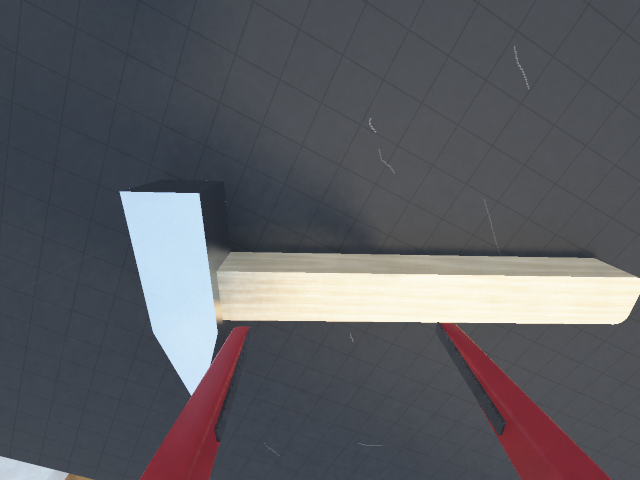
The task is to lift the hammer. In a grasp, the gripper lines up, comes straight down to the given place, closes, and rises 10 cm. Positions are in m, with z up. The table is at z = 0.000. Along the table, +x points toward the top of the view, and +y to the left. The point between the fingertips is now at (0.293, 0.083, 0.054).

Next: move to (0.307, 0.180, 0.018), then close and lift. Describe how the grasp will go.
A finger hits the hammer on the way in.

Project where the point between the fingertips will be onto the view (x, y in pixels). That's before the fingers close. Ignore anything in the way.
(131, 254)

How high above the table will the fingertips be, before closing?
0.018 m
